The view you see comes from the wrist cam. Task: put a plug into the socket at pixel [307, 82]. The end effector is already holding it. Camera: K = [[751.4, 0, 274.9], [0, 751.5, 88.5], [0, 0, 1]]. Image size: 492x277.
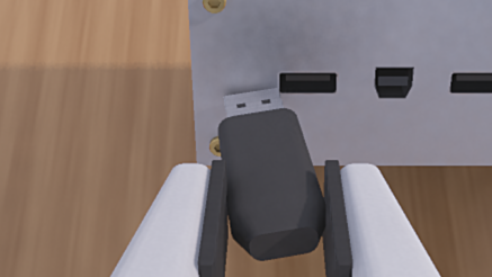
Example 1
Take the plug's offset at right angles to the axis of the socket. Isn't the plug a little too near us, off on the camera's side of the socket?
No

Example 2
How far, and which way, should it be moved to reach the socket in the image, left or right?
12 mm right

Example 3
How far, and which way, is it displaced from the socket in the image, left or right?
12 mm left

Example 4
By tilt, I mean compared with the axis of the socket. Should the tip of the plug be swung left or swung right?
It should be swung right.

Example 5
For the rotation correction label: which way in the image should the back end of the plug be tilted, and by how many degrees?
Left, 8°

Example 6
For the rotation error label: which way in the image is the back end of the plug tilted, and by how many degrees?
Right, 8°

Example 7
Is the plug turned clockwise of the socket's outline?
No.

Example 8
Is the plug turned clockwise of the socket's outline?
No.

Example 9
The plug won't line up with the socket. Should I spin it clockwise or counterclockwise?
Spin it 6° clockwise.

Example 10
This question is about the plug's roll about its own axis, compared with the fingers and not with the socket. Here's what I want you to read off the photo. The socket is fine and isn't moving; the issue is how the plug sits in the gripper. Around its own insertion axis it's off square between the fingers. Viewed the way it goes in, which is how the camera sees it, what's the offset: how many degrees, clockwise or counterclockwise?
6 degrees counterclockwise
